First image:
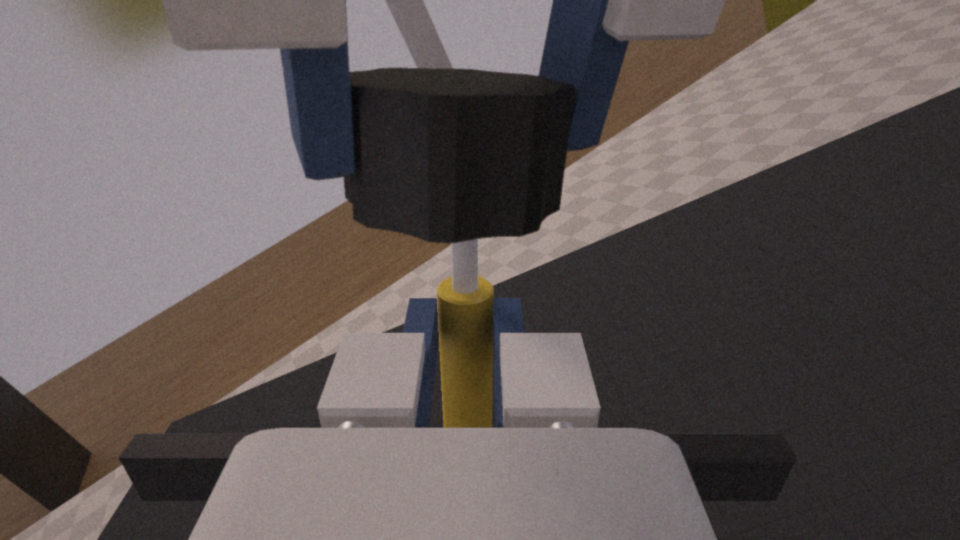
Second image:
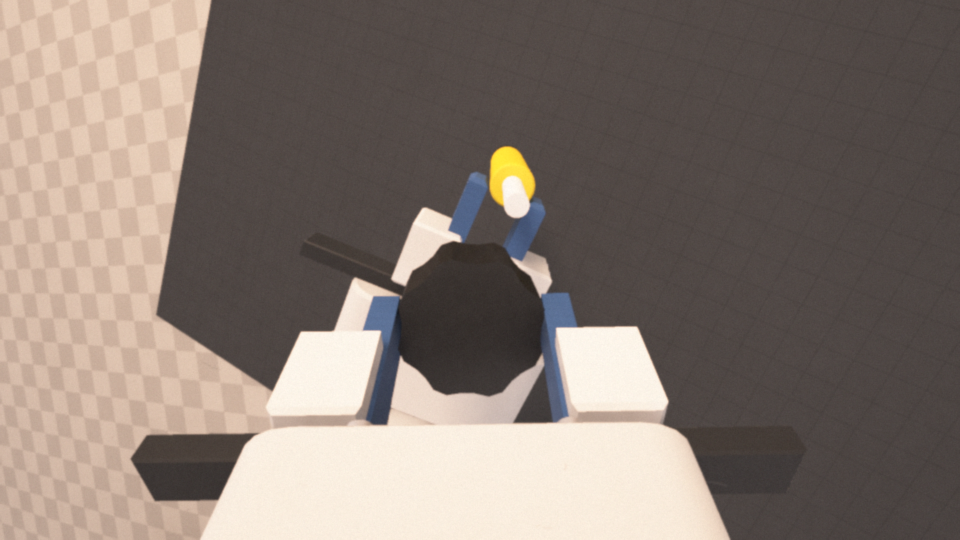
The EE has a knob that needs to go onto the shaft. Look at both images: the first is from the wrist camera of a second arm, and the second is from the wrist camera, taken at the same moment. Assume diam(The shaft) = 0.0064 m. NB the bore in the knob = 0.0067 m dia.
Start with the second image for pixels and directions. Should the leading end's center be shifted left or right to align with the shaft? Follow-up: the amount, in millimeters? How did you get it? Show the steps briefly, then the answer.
Leading end at (470, 302), shaft at (516, 205)
Gap along the axis ≈ 1.6 mm
Pushed straight on, it lands at (470, 300)
Its miss has a component of 45.9 px left
Scale that way ≈ 3.78 px/mm
Offset = 45.9 / 3.78 = 12.1 mm
Final answer: Right, 12.1 mm
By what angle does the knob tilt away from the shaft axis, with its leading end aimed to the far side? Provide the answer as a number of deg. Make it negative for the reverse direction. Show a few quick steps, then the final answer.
If it were straight, the knob would be seen about 22° from end-on
It's seen about 20° from end-on
Its tail end leans 22 - 20 = 2° to the near side, so its leading end points to the far side
Final answer: 2
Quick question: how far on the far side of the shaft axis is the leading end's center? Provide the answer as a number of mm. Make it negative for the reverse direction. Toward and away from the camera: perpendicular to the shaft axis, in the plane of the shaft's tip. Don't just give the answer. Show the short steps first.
The second image: leading end at (470, 302), shaft at (516, 205)
The first image: leading end at (452, 202), shaft at (462, 159)
Let g be the gap along the axis, d the offset away from the second image's camera, and s the offset to the right in the second image
s ≈ -12.1 mm
In the second image it looks 22.4 mm out along the axis: 0.19 g + 0.95 d + 0.24 s = 22.4
In the first image it looks -6.9 mm out along the axis: 0.96 g - 0.27 d + 0.11 s = -6.9
Solving: g = 1.6 mm, d = 26.3 mm
Final answer: 26.3
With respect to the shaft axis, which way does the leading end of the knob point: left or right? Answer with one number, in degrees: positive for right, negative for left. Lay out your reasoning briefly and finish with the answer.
Leading end at (470, 302)
10 mm back along its center line: (470, 316)
If it were straight, that would be at (468, 317)
The difference has a component of 2.5 px right
At about 3.98 px/mm, that's 2.5 / 3.98 = 0.6 mm
Its tail end leans asin(0.6 / 10) = 3° that way, so its leading end points left
Final answer: -3
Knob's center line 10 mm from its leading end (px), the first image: (454, 141)
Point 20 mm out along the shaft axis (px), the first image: (460, 61)
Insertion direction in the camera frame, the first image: [0.00, 0.87, 0.49]
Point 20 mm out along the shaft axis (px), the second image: (520, 222)
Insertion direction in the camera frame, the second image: [0.03, -0.31, 0.95]
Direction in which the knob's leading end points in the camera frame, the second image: [-0.04, -0.28, 0.96]
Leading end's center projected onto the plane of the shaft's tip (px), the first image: (453, 210)
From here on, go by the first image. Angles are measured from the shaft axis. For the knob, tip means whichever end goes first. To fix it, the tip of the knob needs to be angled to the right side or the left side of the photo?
It needs to be angled to the right side.
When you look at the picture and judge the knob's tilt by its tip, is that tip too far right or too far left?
The tip is too far left.
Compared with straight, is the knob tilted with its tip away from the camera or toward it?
It's tilted with its tip toward the camera.
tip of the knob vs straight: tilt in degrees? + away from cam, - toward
-3°
